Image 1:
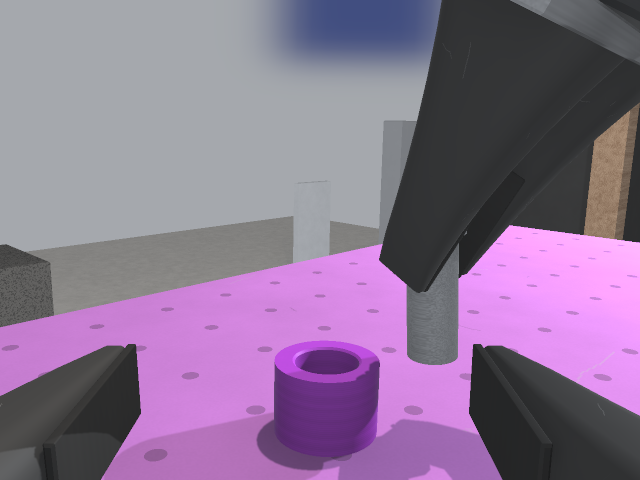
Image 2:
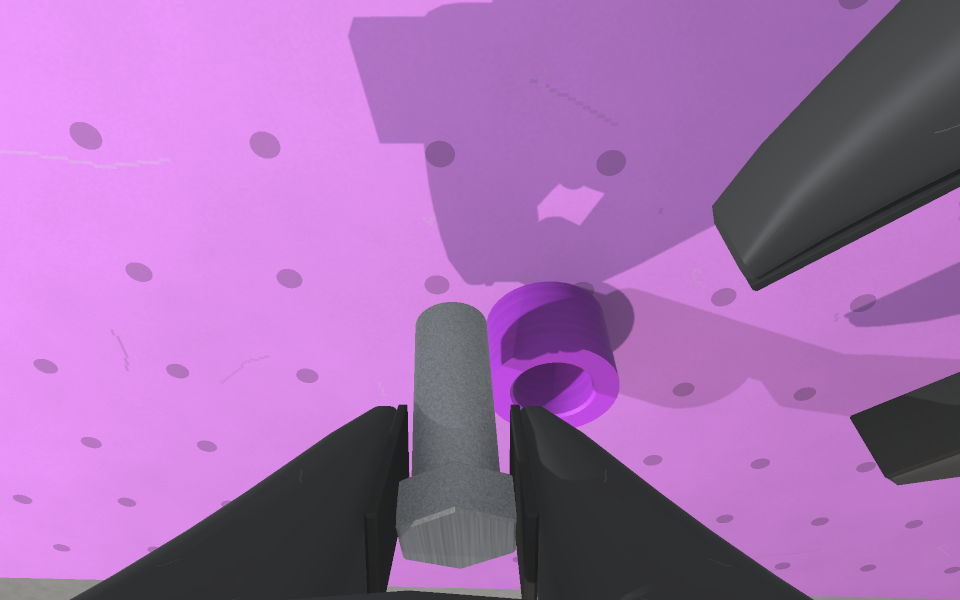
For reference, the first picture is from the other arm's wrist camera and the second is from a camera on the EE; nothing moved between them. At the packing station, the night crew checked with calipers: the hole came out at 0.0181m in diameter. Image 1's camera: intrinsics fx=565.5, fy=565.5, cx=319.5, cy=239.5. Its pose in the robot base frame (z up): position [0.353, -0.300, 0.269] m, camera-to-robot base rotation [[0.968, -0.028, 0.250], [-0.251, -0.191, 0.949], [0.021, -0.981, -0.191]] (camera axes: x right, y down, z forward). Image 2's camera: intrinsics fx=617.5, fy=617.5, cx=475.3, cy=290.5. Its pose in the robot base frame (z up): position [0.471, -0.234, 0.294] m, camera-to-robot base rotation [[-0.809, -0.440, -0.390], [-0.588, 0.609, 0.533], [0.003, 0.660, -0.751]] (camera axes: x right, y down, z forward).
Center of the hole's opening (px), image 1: x=327, y=359
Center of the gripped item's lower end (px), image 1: x=432, y=354
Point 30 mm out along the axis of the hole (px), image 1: x=329, y=255
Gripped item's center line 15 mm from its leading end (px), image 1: x=432, y=304
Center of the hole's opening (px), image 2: x=553, y=391
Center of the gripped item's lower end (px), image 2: x=451, y=327
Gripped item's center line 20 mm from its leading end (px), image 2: x=453, y=410
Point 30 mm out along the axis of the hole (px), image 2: x=568, y=517
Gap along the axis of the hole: 0.6 mm
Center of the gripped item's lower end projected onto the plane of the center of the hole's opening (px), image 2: x=451, y=325
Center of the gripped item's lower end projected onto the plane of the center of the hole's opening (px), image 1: x=432, y=356
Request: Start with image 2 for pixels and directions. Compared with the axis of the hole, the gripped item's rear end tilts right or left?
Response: Right
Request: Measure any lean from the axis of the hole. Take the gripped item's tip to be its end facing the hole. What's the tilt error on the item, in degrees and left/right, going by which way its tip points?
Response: 3° left
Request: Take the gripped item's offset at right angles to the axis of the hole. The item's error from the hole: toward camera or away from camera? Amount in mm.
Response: Toward camera, 22.3 mm.
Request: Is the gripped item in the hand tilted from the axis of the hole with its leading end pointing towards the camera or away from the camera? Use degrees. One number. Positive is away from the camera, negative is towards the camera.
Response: -2
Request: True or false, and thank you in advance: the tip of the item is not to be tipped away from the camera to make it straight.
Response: False
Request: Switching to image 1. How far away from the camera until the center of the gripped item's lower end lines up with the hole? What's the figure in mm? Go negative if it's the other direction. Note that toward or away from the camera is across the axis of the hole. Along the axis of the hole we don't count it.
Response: -7.5
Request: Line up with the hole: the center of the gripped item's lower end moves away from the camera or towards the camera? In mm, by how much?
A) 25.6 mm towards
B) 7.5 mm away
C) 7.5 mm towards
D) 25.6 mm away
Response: C
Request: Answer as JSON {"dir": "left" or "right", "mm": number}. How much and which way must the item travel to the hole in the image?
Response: {"dir": "left", "mm": 29.5}
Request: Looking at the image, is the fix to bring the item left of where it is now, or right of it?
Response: The fix is to bring it left.
